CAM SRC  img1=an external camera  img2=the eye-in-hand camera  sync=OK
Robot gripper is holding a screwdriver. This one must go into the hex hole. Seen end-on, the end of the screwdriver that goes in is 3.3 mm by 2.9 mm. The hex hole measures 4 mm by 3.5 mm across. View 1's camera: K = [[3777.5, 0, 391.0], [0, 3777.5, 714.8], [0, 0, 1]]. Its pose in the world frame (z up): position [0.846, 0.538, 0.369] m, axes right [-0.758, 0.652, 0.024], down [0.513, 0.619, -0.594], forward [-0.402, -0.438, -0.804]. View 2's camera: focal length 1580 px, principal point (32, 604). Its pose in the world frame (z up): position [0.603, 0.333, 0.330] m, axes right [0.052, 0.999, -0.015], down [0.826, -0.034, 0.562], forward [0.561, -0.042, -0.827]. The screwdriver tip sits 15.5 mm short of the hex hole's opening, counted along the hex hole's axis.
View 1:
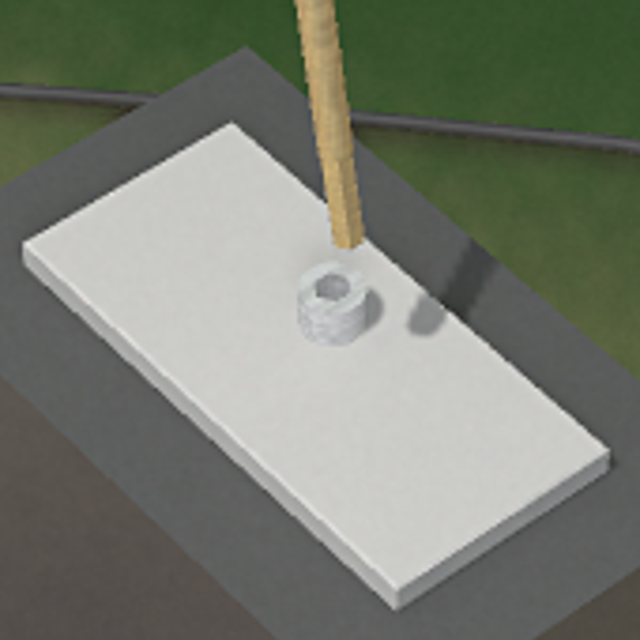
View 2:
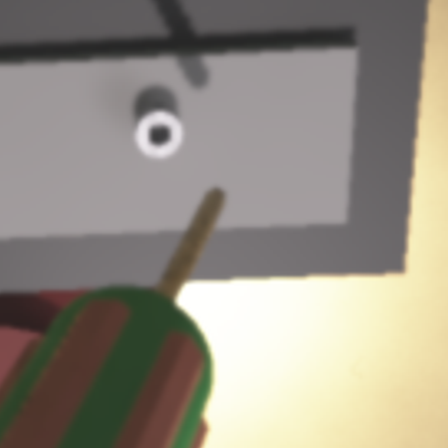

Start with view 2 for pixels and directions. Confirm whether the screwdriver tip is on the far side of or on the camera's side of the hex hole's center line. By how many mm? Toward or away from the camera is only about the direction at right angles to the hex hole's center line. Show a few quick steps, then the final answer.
View 2: leading end at (216, 197), hex hole at (159, 134)
View 1: leading end at (348, 241), hex hole at (332, 287)
Let g be the gap along the axis, d the offset away from view 2's camera, and s the offset to the right in view 2
s ≈ 6.4 mm
In view 2 it looks 10.0 mm out along the axis: 0.31 g + 0.95 d - 0.04 s = 10.0
In view 1 it looks 4.3 mm out along the axis: 0.68 g - 0.58 d - 0.45 s = 4.3
Solving: g = 15.5 mm, d = 5.7 mm
=> far side, 5.7 mm

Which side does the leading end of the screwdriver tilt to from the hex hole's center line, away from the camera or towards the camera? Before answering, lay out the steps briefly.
Leading end at (216, 197)
50 mm back along its center line: (147, 332)
If it were straight, that would be at (251, 346)
The difference has a component of 30.0 px towards the camera
At about 7.77 px/mm, that's 30.0 / 7.77 = 3.9 mm
Its tail end leans asin(3.9 / 50) = 4° that way, so its leading end points away from the camera
=> away

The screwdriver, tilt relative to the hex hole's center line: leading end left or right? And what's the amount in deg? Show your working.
Leading end at (216, 197)
50 mm back along its center line: (147, 332)
If it were straight, that would be at (251, 346)
The difference has a component of 99.3 px left
At about 8.58 px/mm, that's 99.3 / 8.58 = 11.6 mm
Its tail end leans asin(11.6 / 50) = 13° that way, so its leading end points right
=> right, 13°

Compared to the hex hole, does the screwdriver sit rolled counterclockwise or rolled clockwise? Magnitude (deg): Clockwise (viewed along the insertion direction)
Unclear from this view: probably between 13° clockwise and 18° counterclockwise. I'd look again from closer, or from another side.
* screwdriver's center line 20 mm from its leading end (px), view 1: (322, 59)
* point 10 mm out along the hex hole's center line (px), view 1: (333, 216)
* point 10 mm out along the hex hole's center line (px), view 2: (162, 156)
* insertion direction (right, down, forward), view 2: [0.02, -0.56, 0.83]
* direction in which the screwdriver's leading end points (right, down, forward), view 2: [0.26, -0.53, 0.81]
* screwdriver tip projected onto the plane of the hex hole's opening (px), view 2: (208, 161)
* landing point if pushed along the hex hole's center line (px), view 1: (346, 351)
